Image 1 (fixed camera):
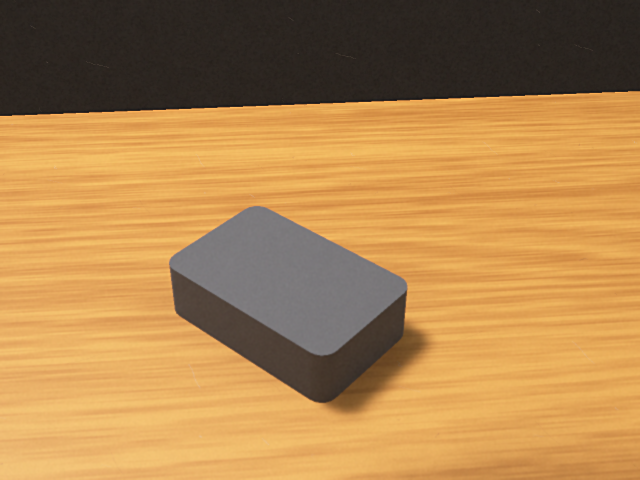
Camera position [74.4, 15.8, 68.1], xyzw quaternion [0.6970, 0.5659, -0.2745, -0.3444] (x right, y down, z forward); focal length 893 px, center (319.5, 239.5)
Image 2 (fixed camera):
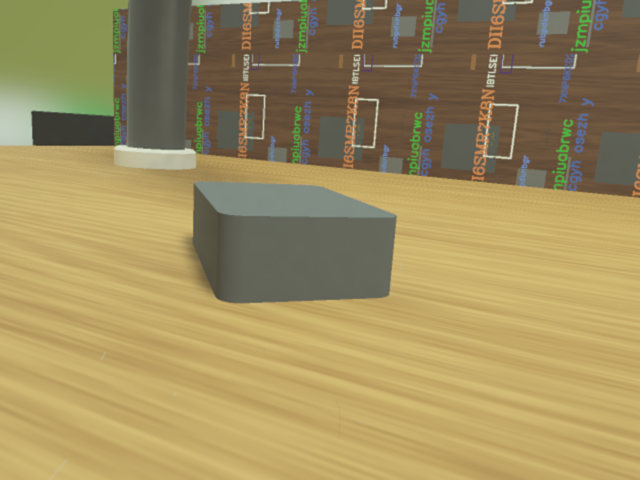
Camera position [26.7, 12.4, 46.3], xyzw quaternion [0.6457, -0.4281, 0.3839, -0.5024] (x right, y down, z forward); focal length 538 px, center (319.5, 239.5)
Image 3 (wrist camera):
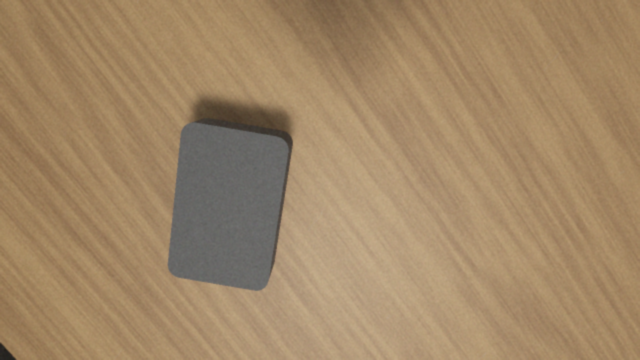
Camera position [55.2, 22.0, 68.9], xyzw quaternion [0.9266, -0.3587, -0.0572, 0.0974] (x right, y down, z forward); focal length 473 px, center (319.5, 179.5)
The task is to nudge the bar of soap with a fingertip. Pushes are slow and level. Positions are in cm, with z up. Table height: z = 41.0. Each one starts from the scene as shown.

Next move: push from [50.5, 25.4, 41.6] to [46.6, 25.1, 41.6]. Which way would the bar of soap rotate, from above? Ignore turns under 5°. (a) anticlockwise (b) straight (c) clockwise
a

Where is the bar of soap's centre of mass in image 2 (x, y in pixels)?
[279, 230]

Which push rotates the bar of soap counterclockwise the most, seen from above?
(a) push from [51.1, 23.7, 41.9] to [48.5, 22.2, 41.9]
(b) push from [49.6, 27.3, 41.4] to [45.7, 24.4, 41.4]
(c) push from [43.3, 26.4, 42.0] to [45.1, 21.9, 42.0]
(b)

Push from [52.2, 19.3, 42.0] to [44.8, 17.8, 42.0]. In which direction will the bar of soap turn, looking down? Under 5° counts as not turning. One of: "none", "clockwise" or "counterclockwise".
clockwise

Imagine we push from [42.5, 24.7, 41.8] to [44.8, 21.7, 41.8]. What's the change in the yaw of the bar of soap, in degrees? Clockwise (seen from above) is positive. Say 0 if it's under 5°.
0

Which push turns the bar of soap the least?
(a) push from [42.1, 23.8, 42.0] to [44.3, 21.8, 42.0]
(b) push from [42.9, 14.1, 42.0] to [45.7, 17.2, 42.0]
(a)

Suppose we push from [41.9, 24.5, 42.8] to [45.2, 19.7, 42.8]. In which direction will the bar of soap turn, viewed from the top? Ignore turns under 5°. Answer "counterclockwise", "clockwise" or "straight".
counterclockwise
